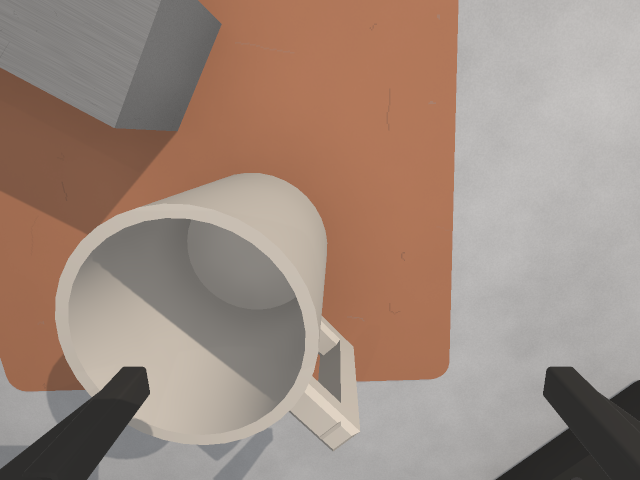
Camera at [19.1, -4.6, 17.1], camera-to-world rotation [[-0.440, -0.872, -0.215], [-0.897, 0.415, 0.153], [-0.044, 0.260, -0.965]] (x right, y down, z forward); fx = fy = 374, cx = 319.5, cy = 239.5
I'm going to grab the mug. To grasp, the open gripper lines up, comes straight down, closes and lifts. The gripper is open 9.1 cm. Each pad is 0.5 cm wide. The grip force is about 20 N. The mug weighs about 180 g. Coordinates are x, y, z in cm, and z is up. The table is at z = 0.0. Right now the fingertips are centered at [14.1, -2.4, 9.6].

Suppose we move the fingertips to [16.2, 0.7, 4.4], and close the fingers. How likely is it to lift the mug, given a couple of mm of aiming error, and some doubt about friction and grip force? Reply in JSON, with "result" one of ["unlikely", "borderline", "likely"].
{"result": "likely"}

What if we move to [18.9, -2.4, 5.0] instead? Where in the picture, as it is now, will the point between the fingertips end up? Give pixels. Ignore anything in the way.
[275, 174]

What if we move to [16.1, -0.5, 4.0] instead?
[269, 264]

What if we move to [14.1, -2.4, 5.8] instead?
[339, 309]
